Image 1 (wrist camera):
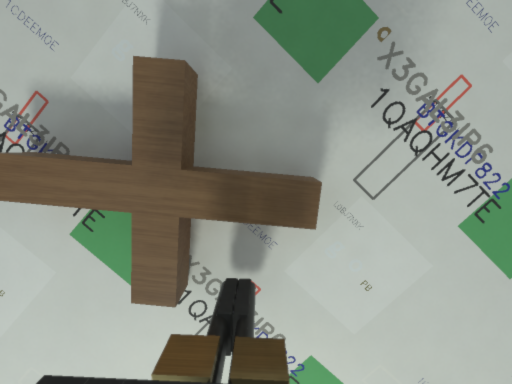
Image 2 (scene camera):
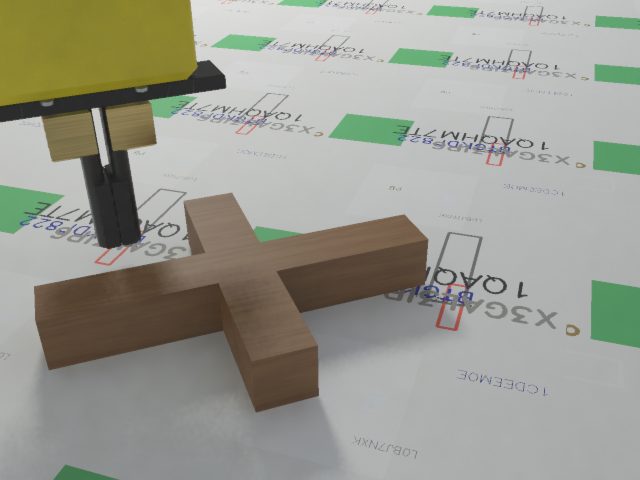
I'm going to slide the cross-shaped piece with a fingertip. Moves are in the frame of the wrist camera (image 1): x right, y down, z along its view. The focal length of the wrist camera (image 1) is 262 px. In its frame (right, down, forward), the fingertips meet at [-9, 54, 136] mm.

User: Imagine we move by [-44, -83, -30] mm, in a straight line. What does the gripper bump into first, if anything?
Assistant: The cross-shaped piece

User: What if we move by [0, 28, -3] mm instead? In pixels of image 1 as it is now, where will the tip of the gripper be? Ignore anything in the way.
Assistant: [237, 352]
